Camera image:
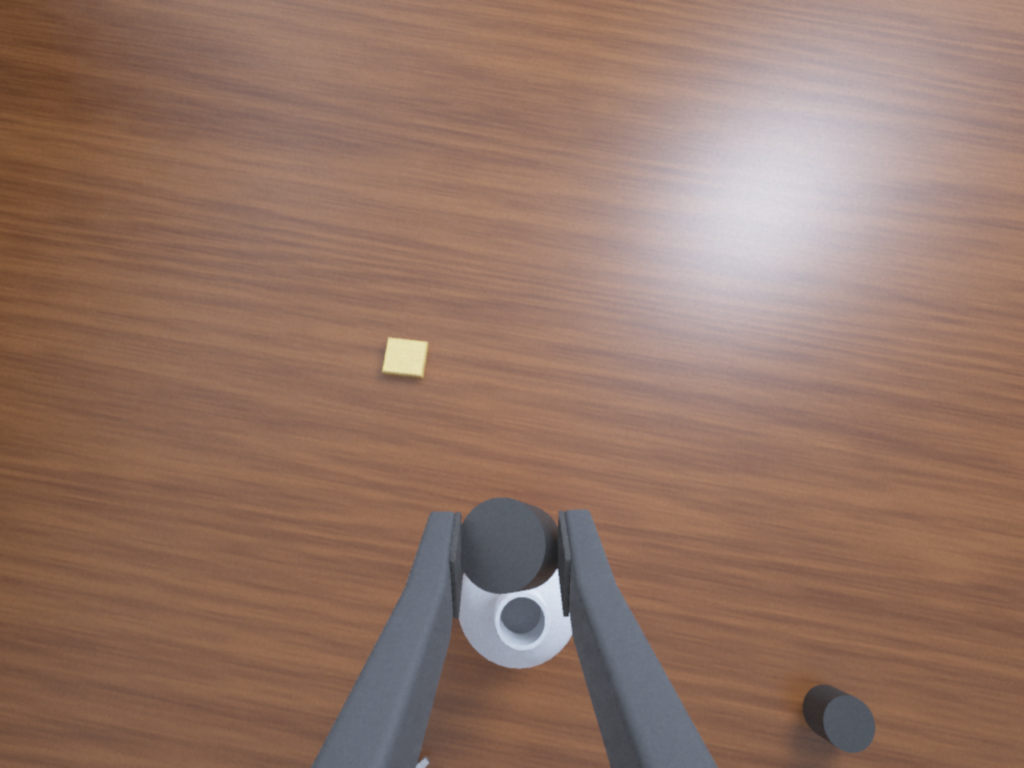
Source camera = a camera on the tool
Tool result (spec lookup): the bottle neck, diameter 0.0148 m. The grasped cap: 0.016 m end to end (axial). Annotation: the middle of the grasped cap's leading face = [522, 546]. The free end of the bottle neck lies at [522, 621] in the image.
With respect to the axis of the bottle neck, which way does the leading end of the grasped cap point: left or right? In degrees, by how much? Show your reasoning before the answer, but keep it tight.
Leading end at [522, 546]
10 mm back along its center line: [508, 545]
If it were straight, that would be at [523, 548]
The difference has a component of 14.7 px left
At about 4.61 px/mm, that's 14.7 / 4.61 = 3.2 mm
Its back end leans asin(3.2 / 10) = 19° that way, so its leading end points right
Final answer: right, 19°

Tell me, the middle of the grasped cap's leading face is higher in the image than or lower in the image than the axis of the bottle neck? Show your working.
Leading end at [522, 546], bottle neck at [522, 621]
Gap along the axis ≈ 23.4 mm
Pushed straight on, it lands at [519, 543]
Its miss has a component of 77.7 px up in the image
Scale that way ≈ 3.92 px/mm
Offset = 77.7 / 3.92 = 19.8 mm
Final answer: higher

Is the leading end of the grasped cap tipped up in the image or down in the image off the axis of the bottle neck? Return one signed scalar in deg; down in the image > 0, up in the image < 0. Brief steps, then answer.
Leading end at [522, 546]
10 mm back along its center line: [508, 545]
If it were straight, that would be at [523, 548]
The difference has a component of 2.7 px up in the image
At about 4.79 px/mm, that's 2.7 / 4.79 = 0.6 mm
Its back end leans asin(0.6 / 10) = 3° that way, so its leading end points down in the image
Final answer: +3
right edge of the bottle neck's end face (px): [550, 620]
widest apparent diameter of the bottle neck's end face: 60 px
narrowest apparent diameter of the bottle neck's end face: 55 px
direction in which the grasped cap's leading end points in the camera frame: [0.30, 0.28, 0.91]
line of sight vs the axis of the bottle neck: 9°
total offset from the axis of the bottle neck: 19.9 mm
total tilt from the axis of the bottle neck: 19°
